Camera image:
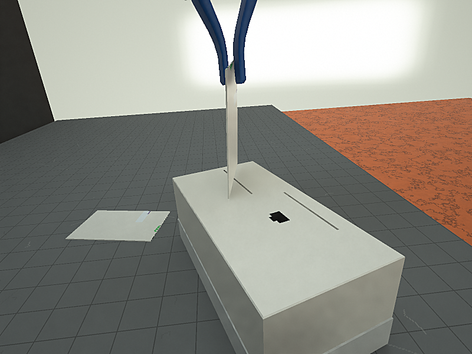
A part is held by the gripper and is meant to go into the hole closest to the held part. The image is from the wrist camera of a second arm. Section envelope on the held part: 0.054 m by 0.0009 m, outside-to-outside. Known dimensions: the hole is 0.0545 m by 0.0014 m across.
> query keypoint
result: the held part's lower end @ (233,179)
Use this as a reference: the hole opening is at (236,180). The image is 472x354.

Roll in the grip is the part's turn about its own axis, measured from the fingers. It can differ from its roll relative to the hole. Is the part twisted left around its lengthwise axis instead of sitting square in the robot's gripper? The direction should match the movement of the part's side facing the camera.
yes
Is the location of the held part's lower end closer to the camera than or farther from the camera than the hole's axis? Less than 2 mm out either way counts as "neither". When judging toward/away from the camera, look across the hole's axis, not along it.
closer
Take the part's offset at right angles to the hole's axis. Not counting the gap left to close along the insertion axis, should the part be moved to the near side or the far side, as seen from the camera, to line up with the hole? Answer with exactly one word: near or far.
far
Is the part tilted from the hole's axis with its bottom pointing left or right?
left
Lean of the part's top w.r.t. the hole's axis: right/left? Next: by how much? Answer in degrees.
right, 2.7°
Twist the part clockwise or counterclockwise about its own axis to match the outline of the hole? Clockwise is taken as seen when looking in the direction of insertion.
counterclockwise
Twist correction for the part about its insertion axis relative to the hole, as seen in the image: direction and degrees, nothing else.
counterclockwise 30.7°
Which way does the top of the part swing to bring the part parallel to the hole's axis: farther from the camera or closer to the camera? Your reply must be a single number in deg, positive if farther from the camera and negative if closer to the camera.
7.3
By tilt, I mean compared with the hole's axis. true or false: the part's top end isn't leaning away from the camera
true
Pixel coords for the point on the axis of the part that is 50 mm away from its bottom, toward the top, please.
(232,117)
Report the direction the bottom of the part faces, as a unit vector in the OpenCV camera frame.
[0.00, 0.86, 0.50]
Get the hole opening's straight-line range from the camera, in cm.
22.7 cm
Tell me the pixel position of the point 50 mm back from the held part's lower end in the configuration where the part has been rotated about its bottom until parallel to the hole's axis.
(228,115)
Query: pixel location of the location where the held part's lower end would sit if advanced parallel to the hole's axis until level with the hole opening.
(233,183)
